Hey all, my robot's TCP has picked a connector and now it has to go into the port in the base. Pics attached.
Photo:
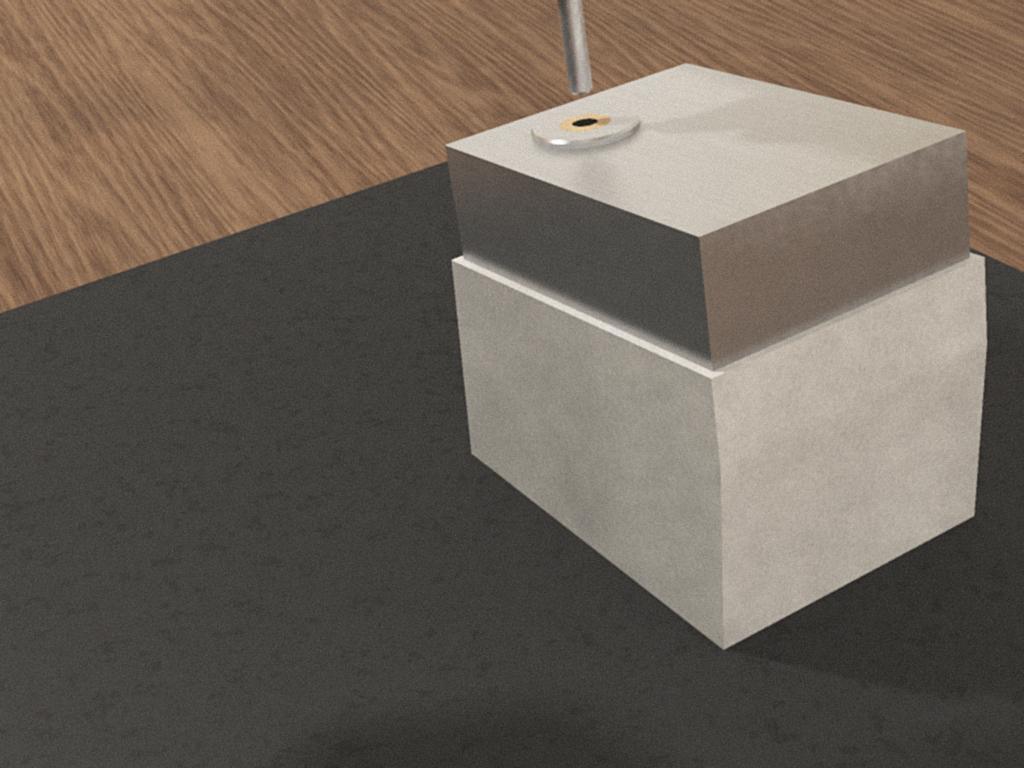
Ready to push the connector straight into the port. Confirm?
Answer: Yes. It's lined up and straight, so slide it straight in.
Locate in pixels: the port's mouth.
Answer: (584, 122)
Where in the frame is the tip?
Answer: (581, 92)
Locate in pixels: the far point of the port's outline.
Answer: (584, 118)
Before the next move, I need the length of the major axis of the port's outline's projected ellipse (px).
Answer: 26 px
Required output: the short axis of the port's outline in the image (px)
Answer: 8 px
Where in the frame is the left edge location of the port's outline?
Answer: (571, 124)
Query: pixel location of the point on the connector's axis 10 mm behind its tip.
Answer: (573, 33)
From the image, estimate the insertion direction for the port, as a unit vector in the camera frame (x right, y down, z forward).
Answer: [0.14, 0.89, 0.43]
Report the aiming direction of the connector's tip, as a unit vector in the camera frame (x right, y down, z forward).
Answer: [0.14, 0.89, 0.44]
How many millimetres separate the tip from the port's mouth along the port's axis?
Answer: 5.3 mm
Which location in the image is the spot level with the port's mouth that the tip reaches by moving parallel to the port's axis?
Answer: (584, 122)
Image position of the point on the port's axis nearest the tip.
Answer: (580, 92)
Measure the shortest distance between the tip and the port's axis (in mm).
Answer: 0.1 mm
